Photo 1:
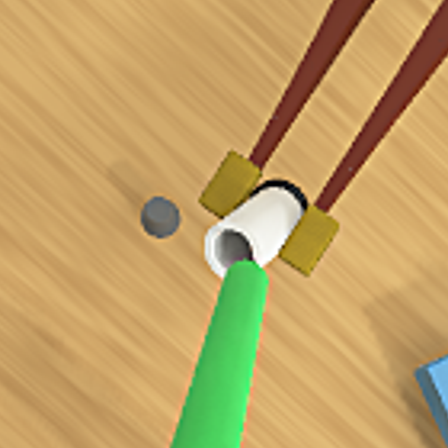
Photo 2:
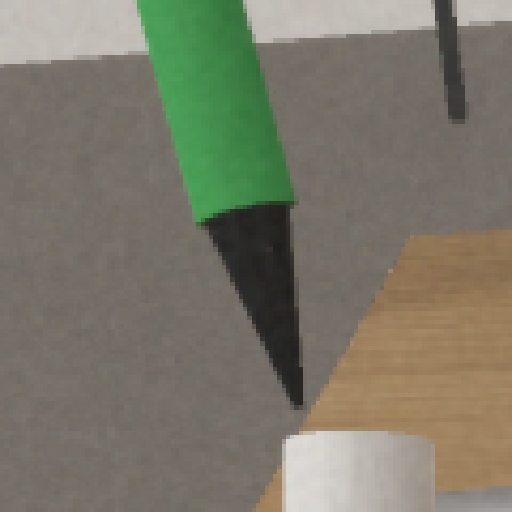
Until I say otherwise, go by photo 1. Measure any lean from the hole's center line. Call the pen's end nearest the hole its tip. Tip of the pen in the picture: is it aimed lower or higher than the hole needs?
lower
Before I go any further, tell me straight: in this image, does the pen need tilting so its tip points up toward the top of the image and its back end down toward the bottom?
Yes
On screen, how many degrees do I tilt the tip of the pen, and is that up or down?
5°, up
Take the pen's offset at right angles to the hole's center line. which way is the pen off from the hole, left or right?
right
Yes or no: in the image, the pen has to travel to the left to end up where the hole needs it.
Yes
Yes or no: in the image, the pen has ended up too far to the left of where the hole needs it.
No
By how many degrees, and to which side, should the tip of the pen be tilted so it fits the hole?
19° to the right
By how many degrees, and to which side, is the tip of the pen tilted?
19° to the left
